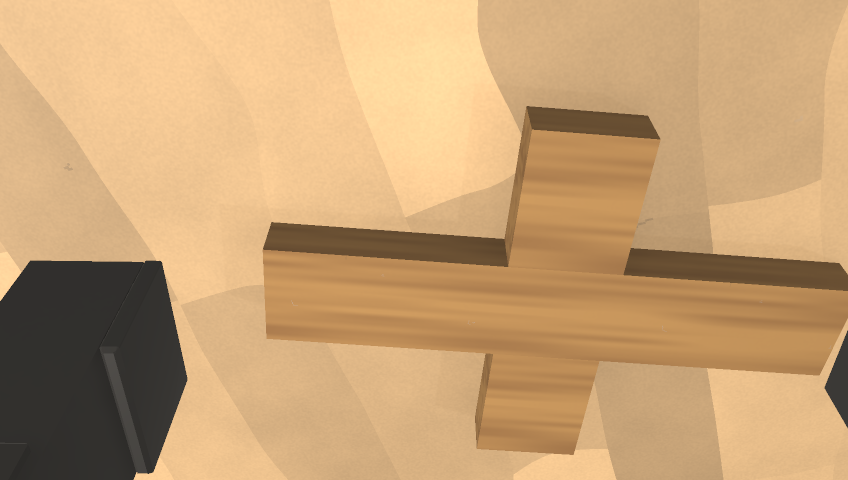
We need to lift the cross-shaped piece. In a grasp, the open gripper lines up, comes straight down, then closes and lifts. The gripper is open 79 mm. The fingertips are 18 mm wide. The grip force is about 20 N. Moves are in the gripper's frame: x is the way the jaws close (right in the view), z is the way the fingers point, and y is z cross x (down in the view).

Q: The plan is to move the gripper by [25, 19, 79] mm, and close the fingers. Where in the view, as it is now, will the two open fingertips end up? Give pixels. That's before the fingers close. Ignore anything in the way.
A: [405, 155] and [771, 159]

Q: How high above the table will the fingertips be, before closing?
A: 4 mm

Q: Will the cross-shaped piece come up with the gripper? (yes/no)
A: yes

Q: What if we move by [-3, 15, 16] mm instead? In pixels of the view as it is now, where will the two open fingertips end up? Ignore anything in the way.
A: [201, 328] and [742, 334]

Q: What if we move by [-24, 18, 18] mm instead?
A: [70, 337] and [597, 344]

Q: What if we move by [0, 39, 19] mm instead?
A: [247, 431] and [722, 437]
